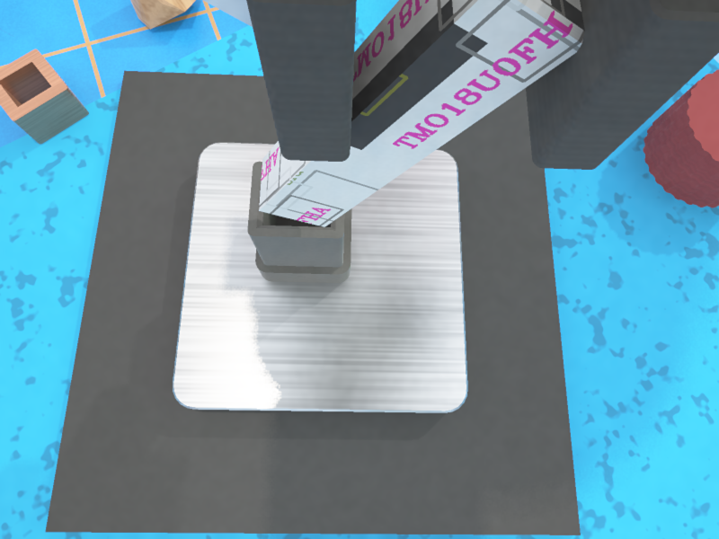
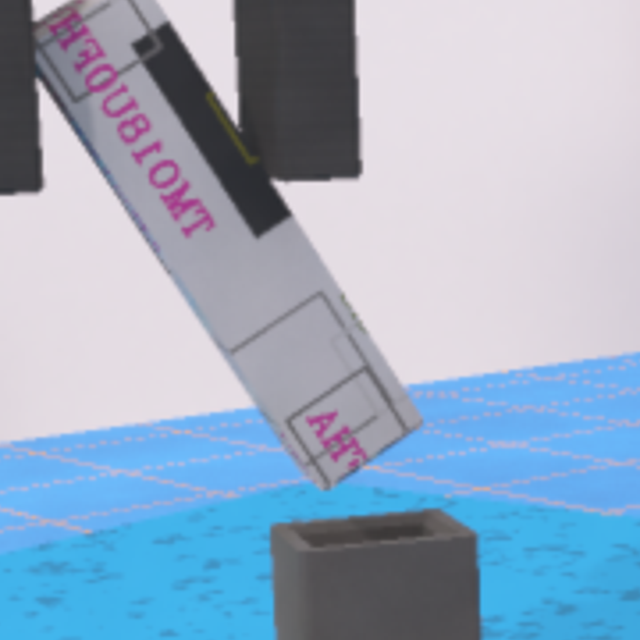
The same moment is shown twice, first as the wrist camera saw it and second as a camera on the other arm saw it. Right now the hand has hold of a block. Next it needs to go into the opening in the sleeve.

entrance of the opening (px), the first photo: [297, 199]
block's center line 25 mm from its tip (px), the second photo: [251, 277]
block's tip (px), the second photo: [364, 450]
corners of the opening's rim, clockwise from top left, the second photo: [297, 526], [421, 514], [448, 532], [320, 545]
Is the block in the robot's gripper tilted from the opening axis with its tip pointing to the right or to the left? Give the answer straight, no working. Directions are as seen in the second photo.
right
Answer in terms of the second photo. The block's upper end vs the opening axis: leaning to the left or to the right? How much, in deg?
29° left
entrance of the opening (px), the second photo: [372, 529]
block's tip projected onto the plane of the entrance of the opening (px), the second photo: [367, 524]
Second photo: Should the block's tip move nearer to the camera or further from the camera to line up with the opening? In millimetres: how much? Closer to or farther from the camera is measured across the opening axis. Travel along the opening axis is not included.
3 mm nearer
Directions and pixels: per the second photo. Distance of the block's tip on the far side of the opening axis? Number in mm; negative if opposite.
3
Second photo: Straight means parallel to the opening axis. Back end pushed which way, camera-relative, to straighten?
Away from the camera.
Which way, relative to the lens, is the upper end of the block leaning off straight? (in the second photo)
Toward the lens
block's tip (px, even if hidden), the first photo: [292, 195]
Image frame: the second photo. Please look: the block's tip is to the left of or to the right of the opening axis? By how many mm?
1 mm left
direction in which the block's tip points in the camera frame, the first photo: [-0.54, 0.27, 0.80]
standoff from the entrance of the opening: 9 mm
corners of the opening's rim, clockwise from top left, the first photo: [265, 173], [332, 175], [330, 225], [261, 223]
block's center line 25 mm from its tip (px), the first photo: [357, 136]
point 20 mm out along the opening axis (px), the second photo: [364, 361]
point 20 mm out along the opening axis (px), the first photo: [288, 155]
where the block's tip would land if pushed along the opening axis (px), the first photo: [296, 211]
